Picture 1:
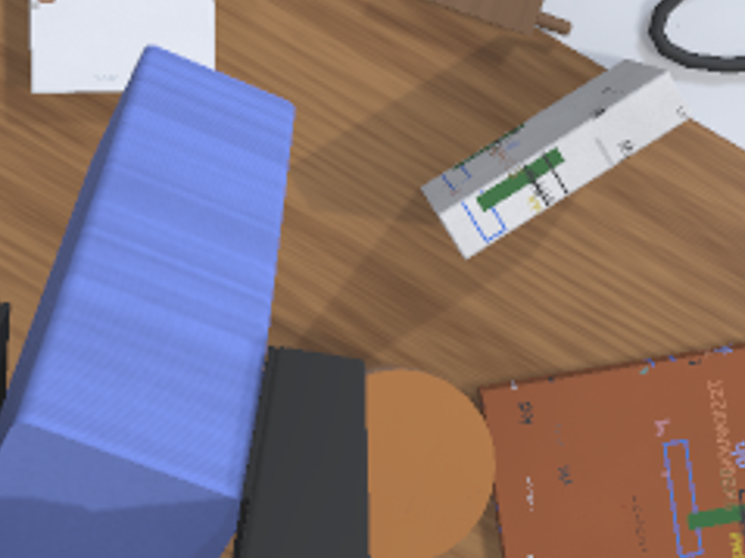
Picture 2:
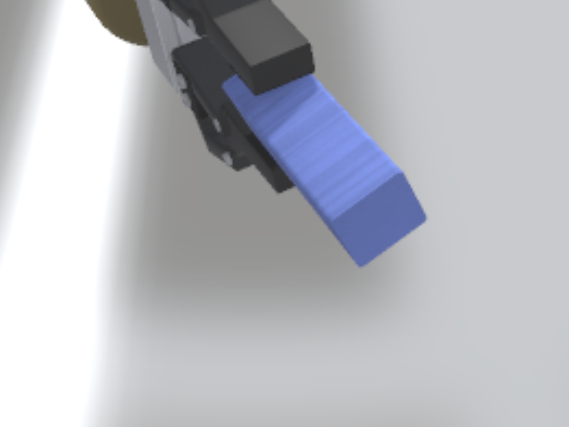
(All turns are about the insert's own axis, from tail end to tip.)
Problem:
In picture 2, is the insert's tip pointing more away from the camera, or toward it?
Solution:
Toward
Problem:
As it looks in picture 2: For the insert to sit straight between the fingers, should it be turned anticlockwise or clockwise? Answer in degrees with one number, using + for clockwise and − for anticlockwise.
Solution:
17
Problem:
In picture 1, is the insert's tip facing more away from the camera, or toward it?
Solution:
Away
